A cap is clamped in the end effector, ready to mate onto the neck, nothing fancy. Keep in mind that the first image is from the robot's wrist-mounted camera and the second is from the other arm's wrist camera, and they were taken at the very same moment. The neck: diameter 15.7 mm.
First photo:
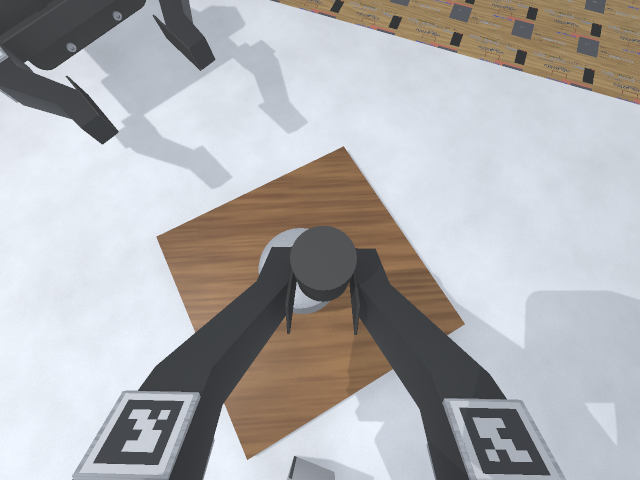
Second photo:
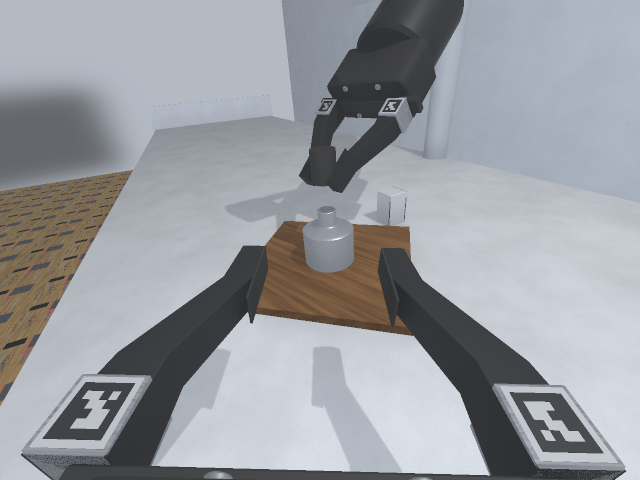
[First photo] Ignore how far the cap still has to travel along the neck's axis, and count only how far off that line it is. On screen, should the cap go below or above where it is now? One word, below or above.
above
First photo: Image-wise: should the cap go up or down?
Up
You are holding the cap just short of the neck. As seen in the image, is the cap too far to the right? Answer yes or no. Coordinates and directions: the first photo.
Yes
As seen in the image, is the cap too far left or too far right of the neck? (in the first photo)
Too far right
